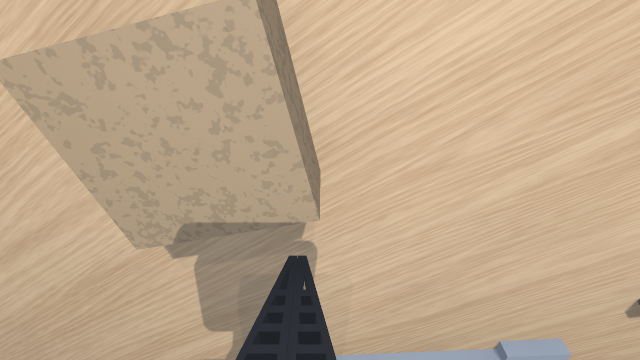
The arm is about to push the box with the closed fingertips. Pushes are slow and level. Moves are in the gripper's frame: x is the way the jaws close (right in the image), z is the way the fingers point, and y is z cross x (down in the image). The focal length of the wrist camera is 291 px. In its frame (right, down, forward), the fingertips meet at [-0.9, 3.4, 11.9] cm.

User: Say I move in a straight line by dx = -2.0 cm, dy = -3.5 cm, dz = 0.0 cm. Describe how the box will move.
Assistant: It slides along with almost no turn.

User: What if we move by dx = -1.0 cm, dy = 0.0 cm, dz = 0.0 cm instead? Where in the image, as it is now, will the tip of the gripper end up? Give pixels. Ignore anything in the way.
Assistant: [273, 261]

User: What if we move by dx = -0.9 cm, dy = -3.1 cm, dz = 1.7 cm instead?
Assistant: [275, 175]
